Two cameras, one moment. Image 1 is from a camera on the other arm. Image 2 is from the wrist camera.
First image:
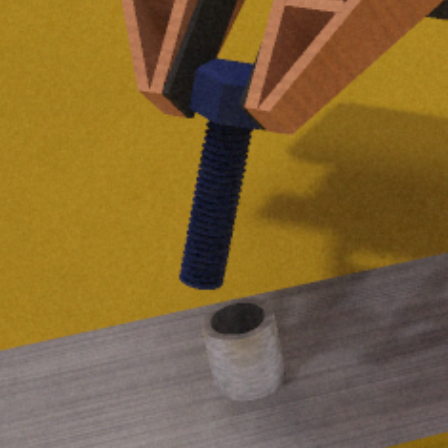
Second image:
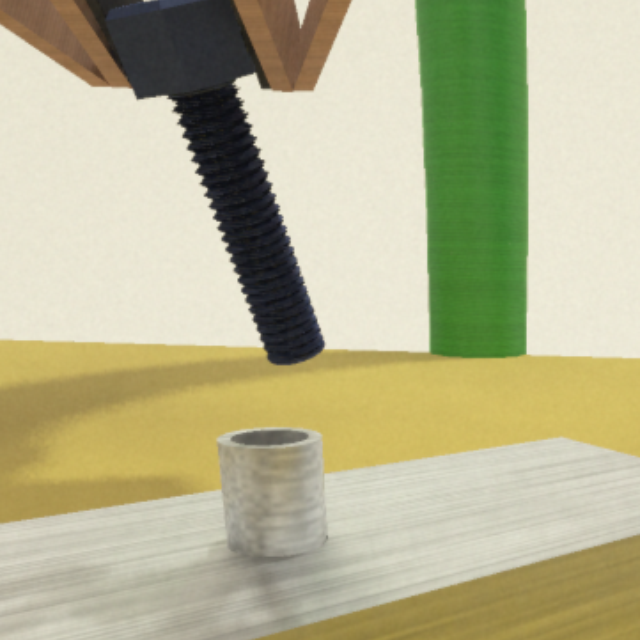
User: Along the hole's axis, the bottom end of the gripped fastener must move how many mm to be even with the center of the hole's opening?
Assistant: 8 mm
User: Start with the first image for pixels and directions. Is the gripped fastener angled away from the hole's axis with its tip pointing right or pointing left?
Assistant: left
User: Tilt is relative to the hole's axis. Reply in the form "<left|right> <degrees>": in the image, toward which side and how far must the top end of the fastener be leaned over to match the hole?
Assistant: left 20
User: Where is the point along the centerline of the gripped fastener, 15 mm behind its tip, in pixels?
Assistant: [220, 178]
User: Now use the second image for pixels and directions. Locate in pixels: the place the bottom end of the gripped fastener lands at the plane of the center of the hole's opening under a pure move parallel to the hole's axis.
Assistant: [302, 431]
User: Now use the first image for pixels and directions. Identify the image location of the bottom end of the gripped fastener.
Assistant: [200, 281]
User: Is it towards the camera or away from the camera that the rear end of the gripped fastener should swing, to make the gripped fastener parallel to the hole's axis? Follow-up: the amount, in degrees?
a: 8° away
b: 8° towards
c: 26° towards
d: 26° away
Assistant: b
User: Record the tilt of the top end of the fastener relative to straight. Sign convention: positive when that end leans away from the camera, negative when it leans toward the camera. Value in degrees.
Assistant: 8°
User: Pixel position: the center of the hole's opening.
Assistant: [237, 318]
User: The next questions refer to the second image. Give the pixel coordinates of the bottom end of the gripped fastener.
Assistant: [297, 352]
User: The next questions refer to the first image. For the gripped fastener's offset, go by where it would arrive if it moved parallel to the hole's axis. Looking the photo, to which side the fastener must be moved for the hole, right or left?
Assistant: Right
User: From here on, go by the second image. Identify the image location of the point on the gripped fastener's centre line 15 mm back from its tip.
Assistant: [241, 196]
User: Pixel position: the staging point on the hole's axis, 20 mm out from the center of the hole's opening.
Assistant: [254, 219]
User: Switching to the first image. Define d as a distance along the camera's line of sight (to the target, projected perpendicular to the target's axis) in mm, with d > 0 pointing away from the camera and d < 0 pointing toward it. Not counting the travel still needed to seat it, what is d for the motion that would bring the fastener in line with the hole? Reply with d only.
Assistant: 1
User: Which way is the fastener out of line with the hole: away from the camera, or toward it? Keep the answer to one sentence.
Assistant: It is out of line toward the camera.
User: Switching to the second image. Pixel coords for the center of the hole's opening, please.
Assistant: [270, 437]
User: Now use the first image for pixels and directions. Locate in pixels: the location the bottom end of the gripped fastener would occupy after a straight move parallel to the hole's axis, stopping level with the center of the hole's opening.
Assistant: [211, 328]
